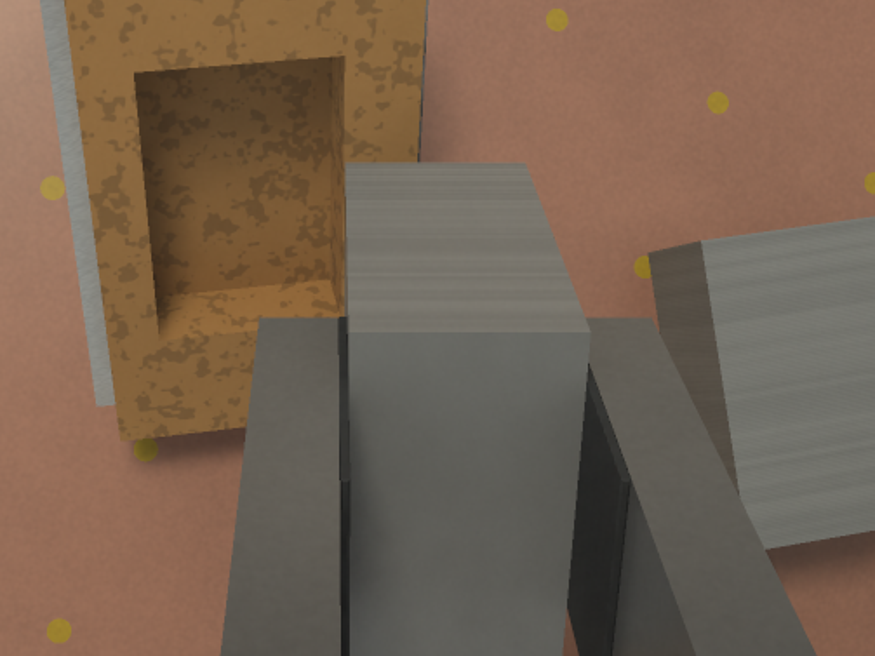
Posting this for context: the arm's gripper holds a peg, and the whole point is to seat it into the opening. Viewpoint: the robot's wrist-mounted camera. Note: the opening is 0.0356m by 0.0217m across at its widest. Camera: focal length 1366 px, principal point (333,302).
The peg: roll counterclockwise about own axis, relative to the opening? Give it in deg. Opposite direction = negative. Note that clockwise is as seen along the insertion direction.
-1
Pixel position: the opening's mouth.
(246,207)
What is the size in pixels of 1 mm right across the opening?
9.1
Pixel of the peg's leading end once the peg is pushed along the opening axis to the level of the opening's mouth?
(403,232)
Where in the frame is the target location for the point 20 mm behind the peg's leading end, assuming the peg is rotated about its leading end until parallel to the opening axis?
(477,435)
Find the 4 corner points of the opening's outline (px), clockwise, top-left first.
(133,72), (345,55), (341,321), (159,340)
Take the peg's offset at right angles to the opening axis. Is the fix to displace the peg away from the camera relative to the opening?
No
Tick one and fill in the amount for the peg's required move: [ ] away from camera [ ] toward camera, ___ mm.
Toward camera, 10 mm
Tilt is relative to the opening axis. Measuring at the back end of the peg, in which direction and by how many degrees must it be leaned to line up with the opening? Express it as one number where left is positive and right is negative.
-6°
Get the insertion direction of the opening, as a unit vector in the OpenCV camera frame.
[-0.17, -0.62, 0.77]
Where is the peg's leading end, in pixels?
(430,305)
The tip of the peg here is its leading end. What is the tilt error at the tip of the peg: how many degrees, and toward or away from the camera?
16° away from the camera
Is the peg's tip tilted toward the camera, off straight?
No.
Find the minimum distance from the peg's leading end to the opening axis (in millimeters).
19
